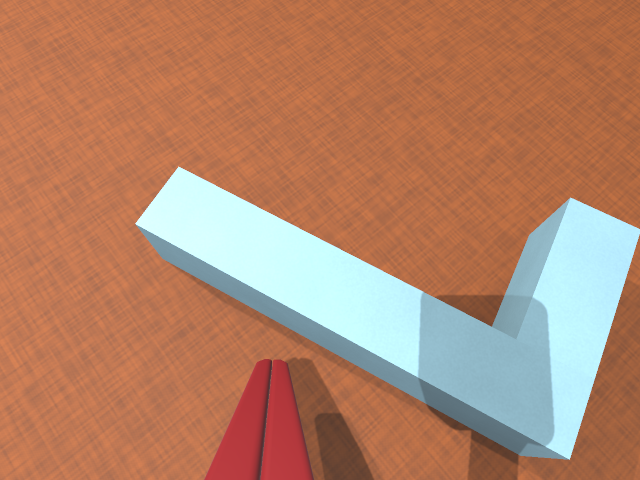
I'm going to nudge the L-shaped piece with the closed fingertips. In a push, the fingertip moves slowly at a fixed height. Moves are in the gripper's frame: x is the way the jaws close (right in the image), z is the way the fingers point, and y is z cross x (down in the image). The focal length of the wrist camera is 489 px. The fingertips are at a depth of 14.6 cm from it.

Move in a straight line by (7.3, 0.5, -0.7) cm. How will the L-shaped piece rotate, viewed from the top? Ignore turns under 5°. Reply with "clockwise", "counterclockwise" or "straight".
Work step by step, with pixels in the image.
The push goes from (272, 363) to (518, 396).
In the image, it goes mostly right.
The center of mass is at (407, 306). Projected to the push's height, it's at (411, 300).
The push's line passes below the center of mass.
Pushing right, below the center of mass, turns it counterclockwise.
Answer: counterclockwise

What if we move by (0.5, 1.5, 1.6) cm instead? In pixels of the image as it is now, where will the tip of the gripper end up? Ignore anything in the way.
(291, 359)

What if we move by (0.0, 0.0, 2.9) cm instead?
(278, 300)

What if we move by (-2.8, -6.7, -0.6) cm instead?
(134, 160)

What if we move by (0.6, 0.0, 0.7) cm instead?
(293, 348)

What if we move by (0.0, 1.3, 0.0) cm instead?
(273, 393)

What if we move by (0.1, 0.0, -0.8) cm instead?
(274, 384)

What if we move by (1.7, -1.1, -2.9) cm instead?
(333, 422)
